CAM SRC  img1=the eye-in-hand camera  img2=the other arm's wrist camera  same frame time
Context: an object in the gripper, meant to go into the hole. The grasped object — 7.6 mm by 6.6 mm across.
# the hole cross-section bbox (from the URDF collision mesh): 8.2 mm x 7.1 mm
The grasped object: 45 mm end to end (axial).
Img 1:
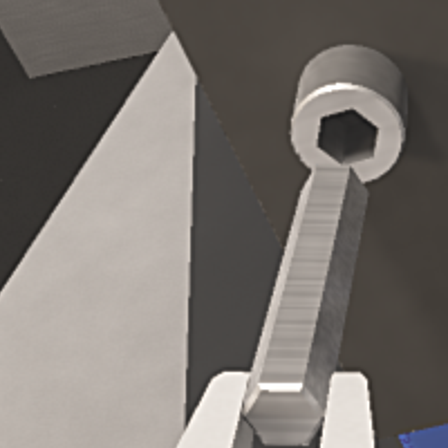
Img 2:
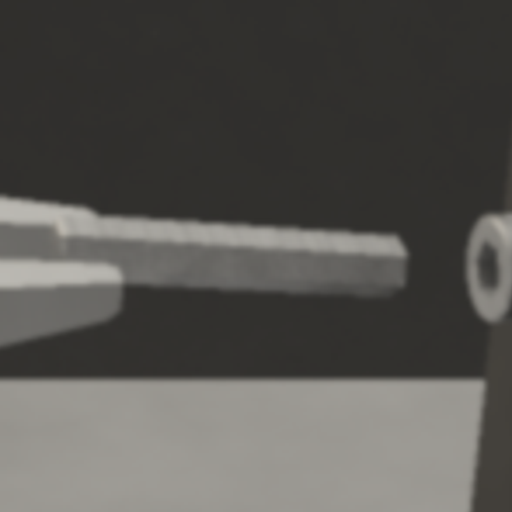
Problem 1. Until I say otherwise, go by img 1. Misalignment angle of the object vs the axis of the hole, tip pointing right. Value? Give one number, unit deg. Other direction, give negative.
+2
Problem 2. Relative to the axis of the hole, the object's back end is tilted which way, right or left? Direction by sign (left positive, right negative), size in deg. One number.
+2
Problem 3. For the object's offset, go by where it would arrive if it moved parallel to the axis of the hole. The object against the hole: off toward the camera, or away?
toward the camera
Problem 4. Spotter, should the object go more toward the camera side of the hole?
No
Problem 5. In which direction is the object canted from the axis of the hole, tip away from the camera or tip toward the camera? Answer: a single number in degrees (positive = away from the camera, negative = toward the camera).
+7
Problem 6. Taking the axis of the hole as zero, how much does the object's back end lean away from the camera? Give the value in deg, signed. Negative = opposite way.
-7
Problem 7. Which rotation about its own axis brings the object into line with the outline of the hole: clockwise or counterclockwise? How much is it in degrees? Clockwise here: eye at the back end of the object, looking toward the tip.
counterclockwise, 18°
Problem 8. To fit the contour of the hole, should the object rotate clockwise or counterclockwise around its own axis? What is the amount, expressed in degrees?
counterclockwise, 18°
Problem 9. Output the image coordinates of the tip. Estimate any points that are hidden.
(335, 190)
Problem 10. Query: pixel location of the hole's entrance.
(347, 137)
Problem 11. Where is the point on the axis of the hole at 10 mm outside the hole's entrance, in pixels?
(341, 182)
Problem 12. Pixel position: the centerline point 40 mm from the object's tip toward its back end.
(289, 387)
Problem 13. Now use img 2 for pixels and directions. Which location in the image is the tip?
(396, 267)
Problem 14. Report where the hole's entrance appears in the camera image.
(488, 269)
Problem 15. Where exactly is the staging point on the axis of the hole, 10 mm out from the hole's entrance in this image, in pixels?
(418, 273)
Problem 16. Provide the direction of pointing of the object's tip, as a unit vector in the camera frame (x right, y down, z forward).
[0.90, -0.04, 0.43]
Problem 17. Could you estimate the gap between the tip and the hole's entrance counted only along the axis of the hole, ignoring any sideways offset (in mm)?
13.1 mm
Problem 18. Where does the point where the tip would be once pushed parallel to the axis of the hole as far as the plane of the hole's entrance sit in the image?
(488, 262)
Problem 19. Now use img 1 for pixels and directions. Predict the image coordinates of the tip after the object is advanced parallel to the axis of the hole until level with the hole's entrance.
(344, 130)
